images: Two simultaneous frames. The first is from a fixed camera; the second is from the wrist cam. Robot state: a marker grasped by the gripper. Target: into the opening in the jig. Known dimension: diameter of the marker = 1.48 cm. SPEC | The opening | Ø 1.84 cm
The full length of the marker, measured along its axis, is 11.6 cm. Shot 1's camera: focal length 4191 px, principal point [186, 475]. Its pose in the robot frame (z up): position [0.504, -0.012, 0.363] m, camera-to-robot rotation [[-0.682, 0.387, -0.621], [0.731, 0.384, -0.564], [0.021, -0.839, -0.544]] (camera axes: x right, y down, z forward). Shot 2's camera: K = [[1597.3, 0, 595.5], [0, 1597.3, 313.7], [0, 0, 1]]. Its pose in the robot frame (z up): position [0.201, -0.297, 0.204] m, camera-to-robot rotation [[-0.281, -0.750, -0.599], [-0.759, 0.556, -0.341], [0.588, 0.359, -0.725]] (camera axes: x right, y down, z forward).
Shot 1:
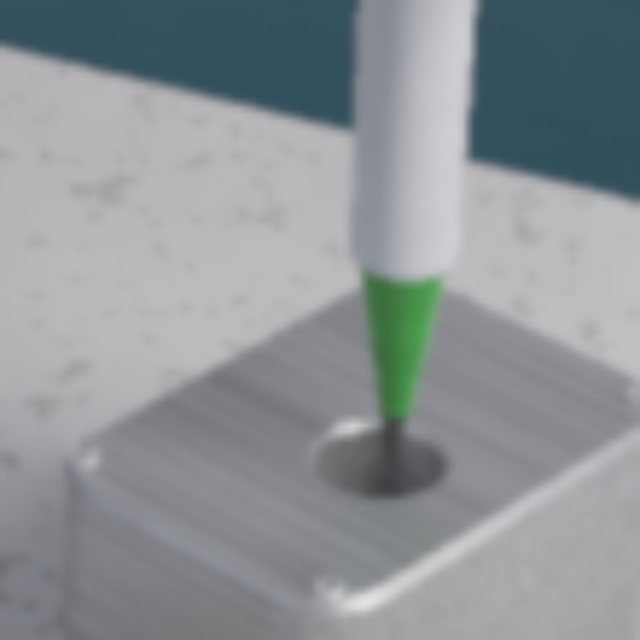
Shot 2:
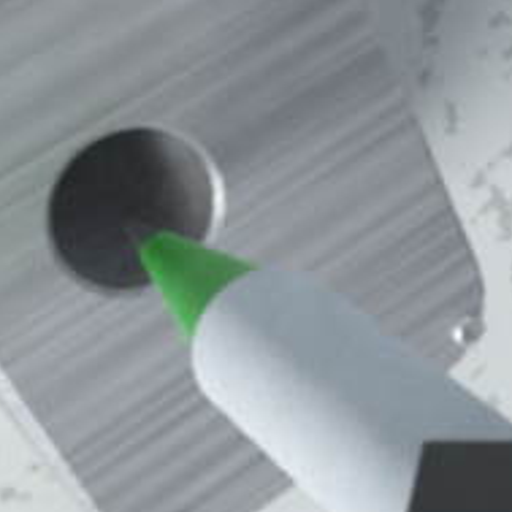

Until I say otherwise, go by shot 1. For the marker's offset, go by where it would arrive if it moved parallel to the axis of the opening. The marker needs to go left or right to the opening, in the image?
Left
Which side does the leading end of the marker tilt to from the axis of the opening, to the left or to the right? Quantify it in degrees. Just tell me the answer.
Right, 0.1°
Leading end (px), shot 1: [391, 459]
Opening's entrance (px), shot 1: [379, 459]
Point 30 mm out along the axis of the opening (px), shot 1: [389, 272]
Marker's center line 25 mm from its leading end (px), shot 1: [400, 304]
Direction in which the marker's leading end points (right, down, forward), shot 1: [-0.02, 0.84, 0.54]
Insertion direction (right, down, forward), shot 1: [-0.02, 0.84, 0.54]
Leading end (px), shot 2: [132, 226]
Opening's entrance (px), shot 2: [137, 212]
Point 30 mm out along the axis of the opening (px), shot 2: [258, 311]
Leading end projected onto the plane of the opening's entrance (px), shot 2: [131, 226]
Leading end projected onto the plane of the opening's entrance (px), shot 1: [391, 460]
